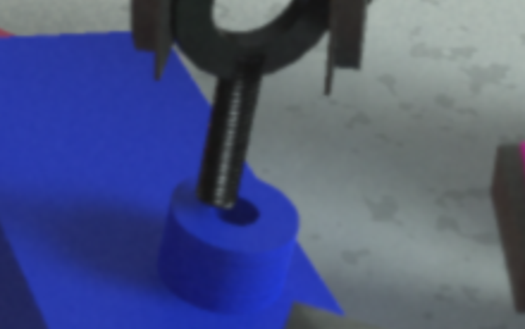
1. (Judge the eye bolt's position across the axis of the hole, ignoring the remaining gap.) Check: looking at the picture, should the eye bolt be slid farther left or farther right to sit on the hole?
Farther right

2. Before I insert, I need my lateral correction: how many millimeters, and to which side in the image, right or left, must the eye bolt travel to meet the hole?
3.0 mm, right

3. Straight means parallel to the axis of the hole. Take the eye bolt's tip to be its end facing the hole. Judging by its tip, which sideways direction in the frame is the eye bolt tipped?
Right

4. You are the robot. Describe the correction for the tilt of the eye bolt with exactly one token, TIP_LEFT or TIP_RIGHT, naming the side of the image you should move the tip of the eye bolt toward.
TIP_LEFT

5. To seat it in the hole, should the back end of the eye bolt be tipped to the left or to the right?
right
